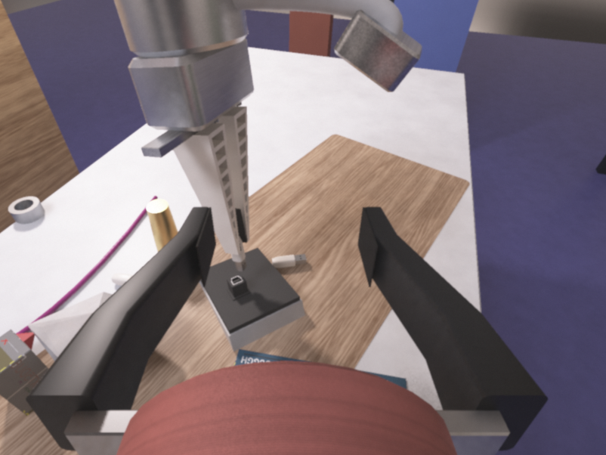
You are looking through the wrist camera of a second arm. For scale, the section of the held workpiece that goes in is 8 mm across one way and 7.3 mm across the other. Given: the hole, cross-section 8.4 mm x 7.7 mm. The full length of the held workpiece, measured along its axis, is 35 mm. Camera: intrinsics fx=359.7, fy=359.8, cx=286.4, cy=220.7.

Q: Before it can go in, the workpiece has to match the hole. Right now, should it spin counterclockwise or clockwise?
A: clockwise
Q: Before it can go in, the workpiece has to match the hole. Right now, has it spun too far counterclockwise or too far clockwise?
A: counterclockwise
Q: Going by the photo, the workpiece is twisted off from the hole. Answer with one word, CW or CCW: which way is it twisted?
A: CCW
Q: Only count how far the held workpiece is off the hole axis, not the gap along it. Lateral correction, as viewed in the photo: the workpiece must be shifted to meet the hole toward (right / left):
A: Left
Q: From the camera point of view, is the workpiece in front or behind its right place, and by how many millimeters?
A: Behind, 5.5 mm
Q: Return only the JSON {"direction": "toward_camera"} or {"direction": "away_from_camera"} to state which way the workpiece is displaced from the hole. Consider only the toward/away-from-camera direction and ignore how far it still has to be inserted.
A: {"direction": "away_from_camera"}
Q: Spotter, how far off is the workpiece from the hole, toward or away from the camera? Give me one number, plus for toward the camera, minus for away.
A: -5.5 mm
